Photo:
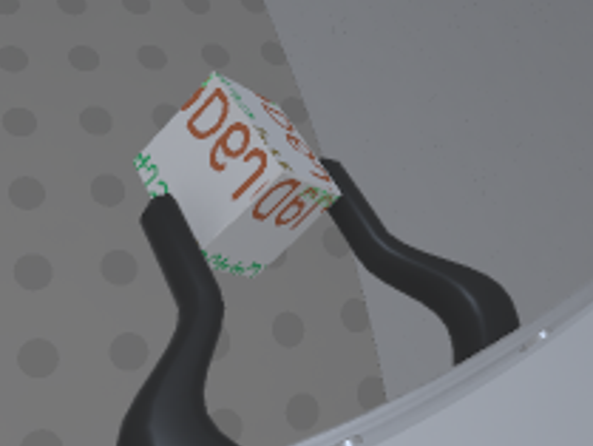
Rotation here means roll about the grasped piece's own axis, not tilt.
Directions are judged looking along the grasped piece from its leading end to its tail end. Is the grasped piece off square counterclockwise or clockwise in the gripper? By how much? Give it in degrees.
31° counterclockwise
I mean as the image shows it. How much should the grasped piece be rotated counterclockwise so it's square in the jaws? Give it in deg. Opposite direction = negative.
31
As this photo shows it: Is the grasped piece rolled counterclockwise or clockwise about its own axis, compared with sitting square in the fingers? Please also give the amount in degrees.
31° clockwise
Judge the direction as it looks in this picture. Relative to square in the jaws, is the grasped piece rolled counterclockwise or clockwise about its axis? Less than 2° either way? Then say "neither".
Clockwise
